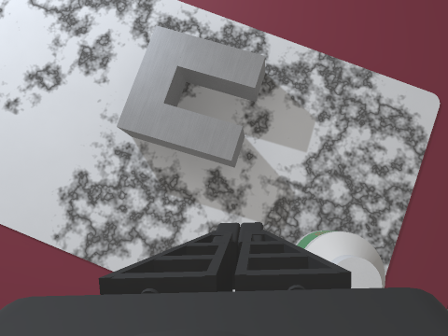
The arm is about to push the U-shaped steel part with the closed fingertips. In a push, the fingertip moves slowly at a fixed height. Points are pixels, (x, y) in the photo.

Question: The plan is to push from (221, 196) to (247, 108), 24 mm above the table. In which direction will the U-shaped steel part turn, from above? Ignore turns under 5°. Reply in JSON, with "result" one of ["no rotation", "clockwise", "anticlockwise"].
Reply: {"result": "anticlockwise"}

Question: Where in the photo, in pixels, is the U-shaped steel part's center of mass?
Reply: (190, 96)

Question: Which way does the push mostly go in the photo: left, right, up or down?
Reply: up
